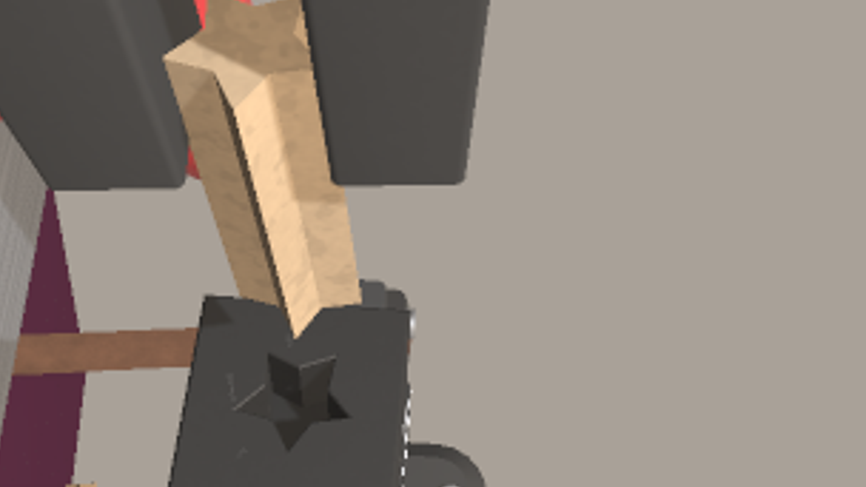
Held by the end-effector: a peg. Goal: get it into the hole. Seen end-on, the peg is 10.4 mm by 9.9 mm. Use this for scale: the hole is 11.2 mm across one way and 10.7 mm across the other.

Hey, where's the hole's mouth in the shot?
[295, 396]

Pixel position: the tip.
[303, 282]

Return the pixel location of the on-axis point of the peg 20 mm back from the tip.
[272, 148]

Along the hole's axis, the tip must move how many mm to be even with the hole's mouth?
22.0 mm

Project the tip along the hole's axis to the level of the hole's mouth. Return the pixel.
[313, 393]

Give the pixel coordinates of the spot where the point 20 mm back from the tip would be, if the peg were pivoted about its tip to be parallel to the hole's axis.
[291, 141]

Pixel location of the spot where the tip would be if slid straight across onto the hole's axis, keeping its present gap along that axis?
[282, 285]

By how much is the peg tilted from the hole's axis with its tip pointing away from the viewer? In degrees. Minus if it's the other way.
1

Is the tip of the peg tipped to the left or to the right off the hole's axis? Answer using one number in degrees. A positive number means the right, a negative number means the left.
4

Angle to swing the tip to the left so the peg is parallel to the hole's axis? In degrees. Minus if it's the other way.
4

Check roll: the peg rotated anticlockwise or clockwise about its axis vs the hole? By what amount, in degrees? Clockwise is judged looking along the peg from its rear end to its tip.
0°

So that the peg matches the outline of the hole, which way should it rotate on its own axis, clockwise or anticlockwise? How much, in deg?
0°
